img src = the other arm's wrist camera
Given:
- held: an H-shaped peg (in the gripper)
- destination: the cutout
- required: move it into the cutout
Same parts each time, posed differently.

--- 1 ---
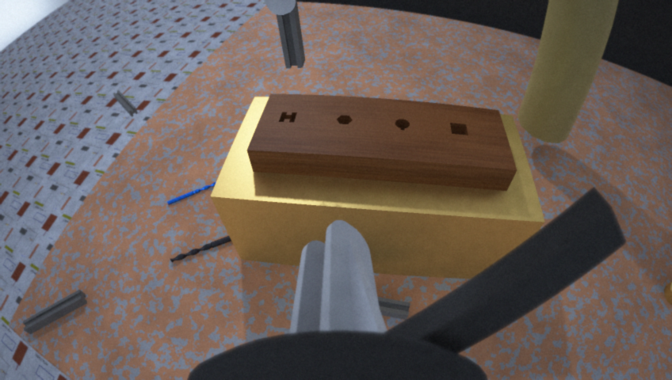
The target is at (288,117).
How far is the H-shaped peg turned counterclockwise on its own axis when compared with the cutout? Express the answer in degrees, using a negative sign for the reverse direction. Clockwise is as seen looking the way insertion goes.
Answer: +2
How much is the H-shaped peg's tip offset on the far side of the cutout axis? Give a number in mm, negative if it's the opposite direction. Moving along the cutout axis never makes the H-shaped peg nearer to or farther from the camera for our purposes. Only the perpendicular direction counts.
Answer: -2

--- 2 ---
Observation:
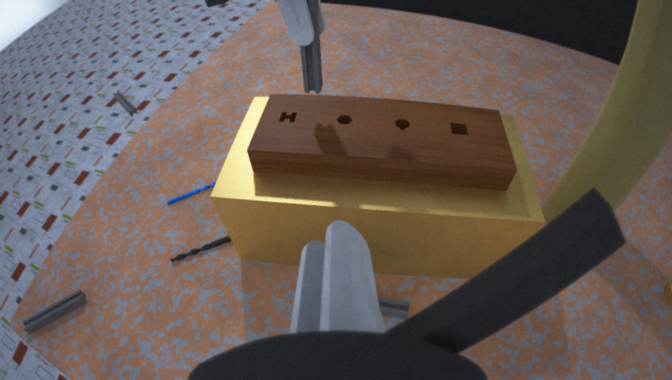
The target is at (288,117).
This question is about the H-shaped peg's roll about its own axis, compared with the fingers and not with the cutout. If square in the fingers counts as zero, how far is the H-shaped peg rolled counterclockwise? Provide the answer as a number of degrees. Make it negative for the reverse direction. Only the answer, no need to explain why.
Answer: +16
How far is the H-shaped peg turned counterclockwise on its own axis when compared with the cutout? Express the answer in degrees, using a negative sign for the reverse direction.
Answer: -1
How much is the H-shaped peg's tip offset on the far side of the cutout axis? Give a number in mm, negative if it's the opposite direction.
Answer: +3

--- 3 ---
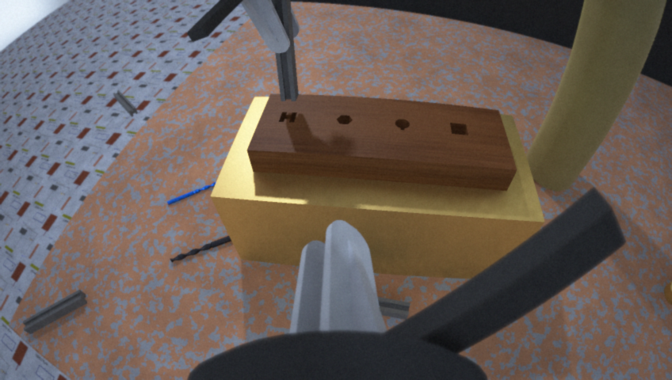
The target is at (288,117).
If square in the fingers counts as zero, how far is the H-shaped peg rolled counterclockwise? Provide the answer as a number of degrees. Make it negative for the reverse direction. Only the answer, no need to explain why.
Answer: +11
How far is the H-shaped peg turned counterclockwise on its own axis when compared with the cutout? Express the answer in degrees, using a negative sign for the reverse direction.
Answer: +2
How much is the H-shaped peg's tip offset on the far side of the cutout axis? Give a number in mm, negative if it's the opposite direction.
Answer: +7

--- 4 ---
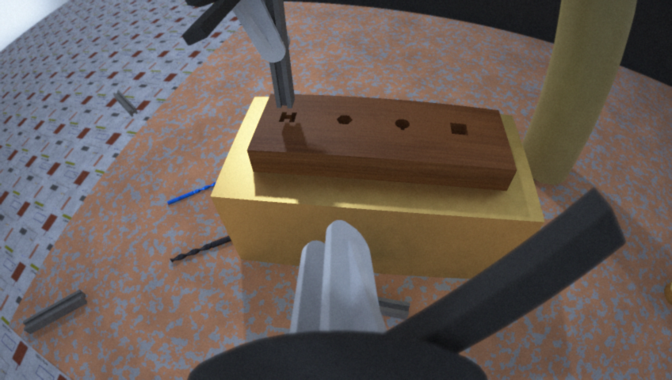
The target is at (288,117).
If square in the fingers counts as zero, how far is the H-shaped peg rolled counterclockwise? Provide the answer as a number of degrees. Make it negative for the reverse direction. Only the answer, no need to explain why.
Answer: 0
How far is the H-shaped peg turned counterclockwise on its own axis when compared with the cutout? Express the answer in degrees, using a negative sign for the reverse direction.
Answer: 0
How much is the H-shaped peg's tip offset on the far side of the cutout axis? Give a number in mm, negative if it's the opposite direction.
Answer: 0

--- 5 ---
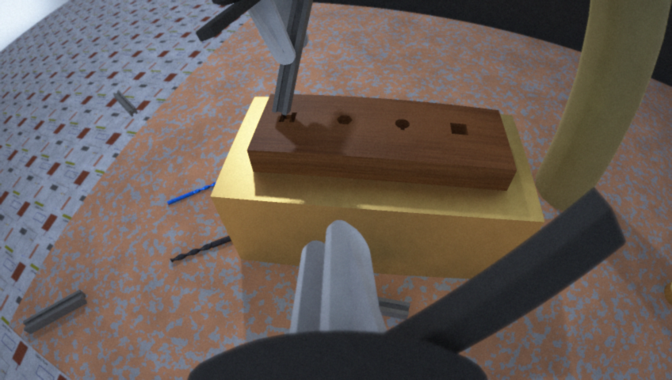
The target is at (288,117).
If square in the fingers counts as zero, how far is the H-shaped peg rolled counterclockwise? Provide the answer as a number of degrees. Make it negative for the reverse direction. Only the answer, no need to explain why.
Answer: +4
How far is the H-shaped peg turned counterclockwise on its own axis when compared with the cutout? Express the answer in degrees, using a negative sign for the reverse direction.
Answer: -5
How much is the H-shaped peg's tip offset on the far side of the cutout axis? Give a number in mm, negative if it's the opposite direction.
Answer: +1
